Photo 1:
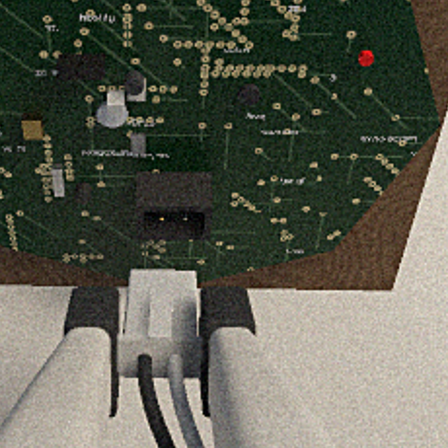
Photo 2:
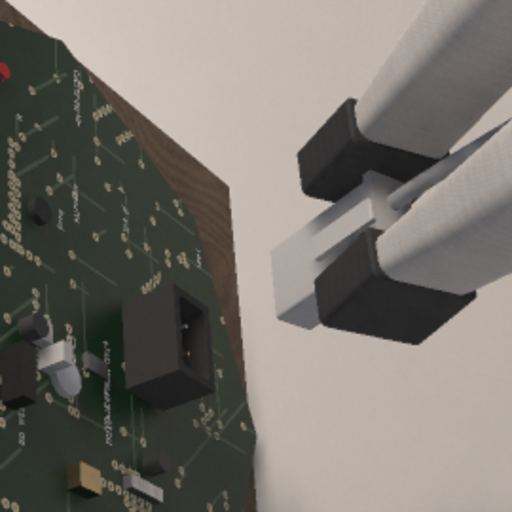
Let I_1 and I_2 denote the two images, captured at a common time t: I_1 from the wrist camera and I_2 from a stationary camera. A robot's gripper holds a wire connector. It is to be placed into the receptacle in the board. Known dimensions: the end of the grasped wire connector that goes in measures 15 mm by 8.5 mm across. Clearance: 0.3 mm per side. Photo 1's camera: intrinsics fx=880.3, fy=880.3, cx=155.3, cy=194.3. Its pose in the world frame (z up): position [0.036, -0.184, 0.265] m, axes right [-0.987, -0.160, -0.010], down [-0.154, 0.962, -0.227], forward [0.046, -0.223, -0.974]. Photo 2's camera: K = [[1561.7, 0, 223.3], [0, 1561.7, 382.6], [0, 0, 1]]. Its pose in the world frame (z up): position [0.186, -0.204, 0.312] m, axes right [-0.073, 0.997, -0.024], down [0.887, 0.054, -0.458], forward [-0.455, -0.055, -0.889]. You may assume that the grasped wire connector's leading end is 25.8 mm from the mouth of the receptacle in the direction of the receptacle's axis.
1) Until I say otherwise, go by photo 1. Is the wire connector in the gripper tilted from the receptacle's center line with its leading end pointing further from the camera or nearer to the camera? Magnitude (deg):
Further, 20 degrees

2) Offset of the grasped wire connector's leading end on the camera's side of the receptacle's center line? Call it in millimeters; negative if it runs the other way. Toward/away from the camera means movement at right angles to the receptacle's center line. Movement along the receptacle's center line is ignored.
+7.3

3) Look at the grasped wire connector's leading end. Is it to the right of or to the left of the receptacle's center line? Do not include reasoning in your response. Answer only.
Left

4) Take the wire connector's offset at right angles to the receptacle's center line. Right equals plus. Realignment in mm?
2.5 mm

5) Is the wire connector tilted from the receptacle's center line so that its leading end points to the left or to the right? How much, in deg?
Right, 1 degree

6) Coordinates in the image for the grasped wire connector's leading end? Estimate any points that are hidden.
(162, 285)

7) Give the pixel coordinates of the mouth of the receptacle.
(173, 223)

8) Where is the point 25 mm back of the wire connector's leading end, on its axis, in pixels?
(159, 350)

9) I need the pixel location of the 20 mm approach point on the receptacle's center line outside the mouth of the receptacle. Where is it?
(173, 285)

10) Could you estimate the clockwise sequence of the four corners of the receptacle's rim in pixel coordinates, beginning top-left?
(142, 211), (205, 211), (203, 236), (143, 235)

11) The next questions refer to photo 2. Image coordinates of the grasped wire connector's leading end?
(290, 290)

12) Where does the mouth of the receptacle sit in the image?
(194, 337)

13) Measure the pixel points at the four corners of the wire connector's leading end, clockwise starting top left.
(268, 248), (304, 261), (311, 331), (275, 320)

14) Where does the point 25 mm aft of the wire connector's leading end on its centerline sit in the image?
(382, 226)

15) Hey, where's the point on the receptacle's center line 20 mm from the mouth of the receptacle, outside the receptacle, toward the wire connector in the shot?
(282, 304)

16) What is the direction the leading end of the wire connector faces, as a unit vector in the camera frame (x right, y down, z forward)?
[-0.60, 0.39, 0.70]

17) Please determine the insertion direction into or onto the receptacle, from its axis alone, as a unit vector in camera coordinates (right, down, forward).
[-0.84, 0.30, 0.45]

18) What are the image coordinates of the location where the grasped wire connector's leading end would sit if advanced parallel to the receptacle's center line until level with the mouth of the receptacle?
(173, 334)

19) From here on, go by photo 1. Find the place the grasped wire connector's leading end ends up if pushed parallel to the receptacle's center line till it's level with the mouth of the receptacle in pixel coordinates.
(164, 203)
